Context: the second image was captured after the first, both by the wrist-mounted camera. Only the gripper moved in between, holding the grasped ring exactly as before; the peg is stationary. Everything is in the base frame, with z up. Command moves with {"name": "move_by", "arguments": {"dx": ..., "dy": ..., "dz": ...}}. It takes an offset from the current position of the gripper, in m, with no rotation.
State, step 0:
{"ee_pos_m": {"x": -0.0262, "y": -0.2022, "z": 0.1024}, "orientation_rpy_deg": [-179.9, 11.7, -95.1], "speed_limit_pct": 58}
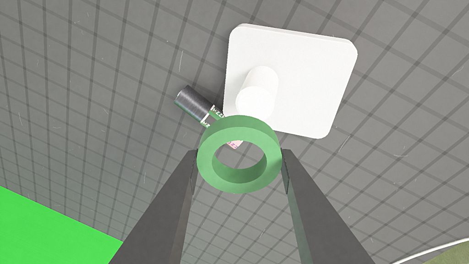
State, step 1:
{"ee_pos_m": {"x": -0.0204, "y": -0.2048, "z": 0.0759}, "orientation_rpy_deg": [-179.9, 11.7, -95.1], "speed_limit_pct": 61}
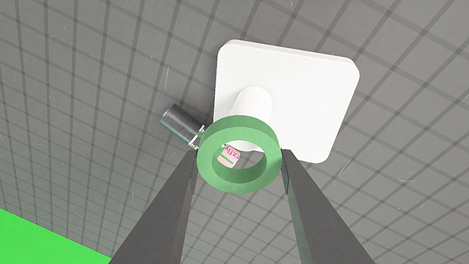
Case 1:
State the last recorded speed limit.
61%

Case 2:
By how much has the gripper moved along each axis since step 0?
{"x": 0.0058, "y": -0.0026, "z": -0.0265}
